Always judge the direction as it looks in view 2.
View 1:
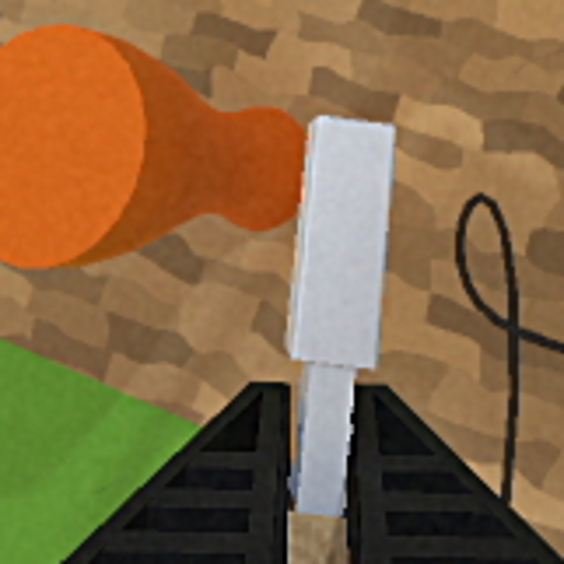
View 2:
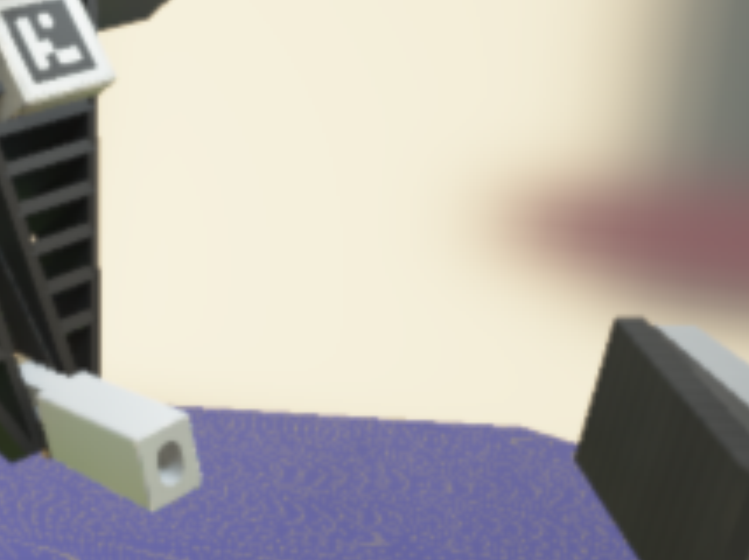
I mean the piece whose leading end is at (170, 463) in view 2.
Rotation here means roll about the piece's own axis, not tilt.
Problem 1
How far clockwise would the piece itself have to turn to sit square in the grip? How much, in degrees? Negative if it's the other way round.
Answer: 5
